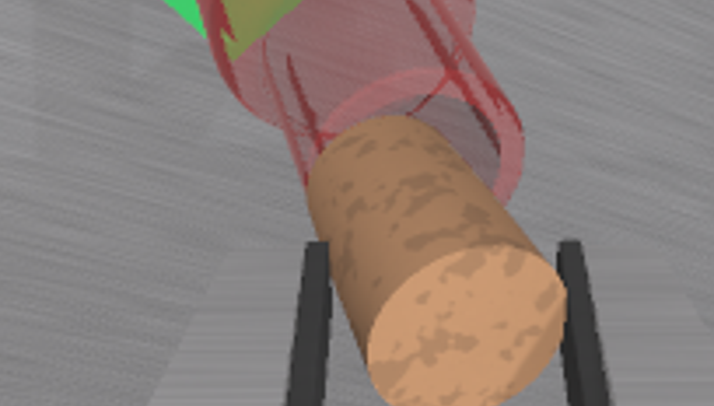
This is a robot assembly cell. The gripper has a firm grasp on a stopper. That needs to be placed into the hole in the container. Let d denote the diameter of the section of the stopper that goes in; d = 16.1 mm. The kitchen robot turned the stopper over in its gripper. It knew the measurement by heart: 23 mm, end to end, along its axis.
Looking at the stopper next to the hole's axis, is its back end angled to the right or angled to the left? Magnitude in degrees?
right, 4 degrees
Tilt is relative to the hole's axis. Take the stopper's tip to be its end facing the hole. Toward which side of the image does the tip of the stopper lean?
Left
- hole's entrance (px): (418, 170)
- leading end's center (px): (381, 184)
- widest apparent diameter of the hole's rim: 174 px
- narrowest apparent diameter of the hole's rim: 140 px
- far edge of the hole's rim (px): (446, 232)
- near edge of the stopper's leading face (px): (354, 125)
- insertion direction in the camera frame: [-0.27, -0.52, 0.81]
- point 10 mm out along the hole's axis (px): (447, 230)
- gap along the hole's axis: 2.0 mm
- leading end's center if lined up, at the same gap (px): (423, 181)
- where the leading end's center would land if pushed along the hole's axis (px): (376, 172)
